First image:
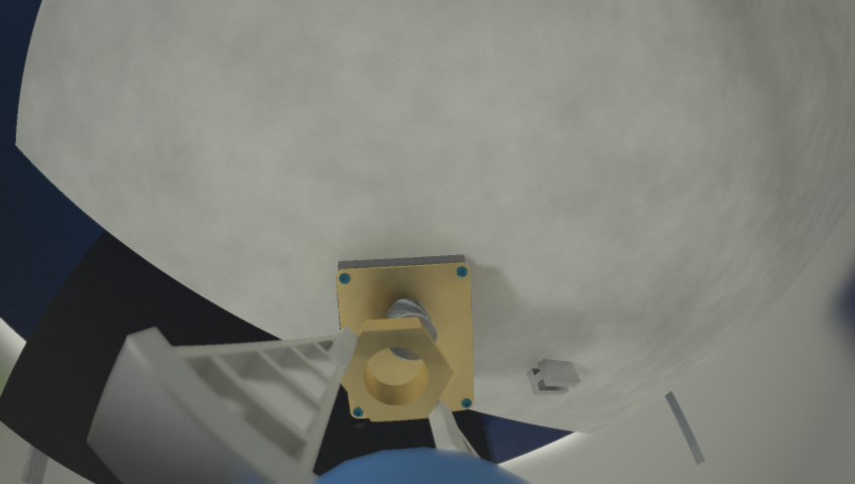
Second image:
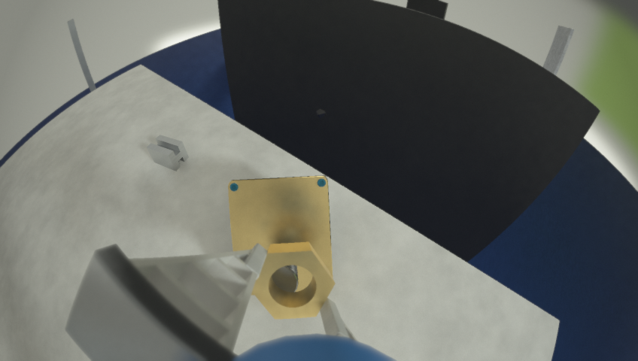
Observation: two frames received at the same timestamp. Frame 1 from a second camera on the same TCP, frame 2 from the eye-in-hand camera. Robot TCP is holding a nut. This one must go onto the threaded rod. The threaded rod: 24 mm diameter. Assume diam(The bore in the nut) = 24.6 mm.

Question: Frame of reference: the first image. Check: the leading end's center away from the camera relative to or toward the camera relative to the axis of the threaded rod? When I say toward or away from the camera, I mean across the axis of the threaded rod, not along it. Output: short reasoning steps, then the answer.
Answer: The first image: leading end at x=394, y=360, threaded rod at x=412, y=337
The second image: leading end at x=292, y=273, threaded rod at x=279, y=283
Let g be the gap along the axis, d the offset away from the first image's camera, and s the offset to the right in the first image
s ≈ -9.0 mm
In the first image it looks 8.0 mm out along the axis: 0.27 g + 0.96 d + 0.11 s = 8.0
In the second image it looks -6.7 mm out along the axis: 0.39 g - 0.89 d + 0.24 s = -6.7
Solving: g = 5.9 mm, d = 7.7 mm
Answer: away
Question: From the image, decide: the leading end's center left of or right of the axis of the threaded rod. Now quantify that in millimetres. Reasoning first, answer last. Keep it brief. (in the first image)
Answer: Leading end at x=394, y=360, threaded rod at x=412, y=337
Gap along the axis ≈ 5.9 mm
Pushed straight on, it lands at x=394, y=356
Its miss has a component of 19.8 px left
Scale that way ≈ 2.19 px/mm
Offset = 19.8 / 2.19 = 9.0 mm
Answer: left, 9.0 mm
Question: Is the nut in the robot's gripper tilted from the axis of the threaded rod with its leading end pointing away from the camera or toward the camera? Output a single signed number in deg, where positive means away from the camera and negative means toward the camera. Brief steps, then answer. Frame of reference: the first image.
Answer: Leading end at x=394, y=360
20 mm back along its center line: x=395, y=377
If it were straight, that would be at x=395, y=377
The difference has a component of 0.0 px away from the camera
At about 2.37 px/mm, that's 0.0 / 2.37 = 0.0 mm
Its rear end leans asin(0.0 / 20) = 0° that way
Answer: 0
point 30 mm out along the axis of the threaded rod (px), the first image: x=417, y=359
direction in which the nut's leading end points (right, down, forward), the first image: [-0.11, 0.05, 0.99]
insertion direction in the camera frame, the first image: [-0.11, 0.05, 0.99]
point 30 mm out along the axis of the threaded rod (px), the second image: x=277, y=305
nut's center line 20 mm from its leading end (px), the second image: x=292, y=286
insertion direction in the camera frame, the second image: [-0.11, 0.05, 0.99]
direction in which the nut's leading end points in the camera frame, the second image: [-0.11, 0.05, 0.99]
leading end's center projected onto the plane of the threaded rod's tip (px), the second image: x=292, y=270
